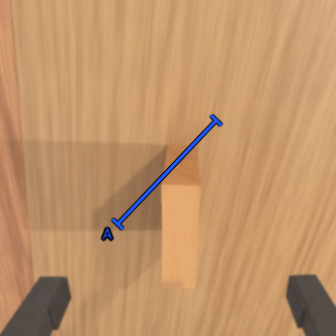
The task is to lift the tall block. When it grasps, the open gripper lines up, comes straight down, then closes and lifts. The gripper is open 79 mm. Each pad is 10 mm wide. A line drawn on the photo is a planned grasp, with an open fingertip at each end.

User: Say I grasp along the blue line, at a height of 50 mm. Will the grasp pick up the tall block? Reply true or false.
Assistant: false
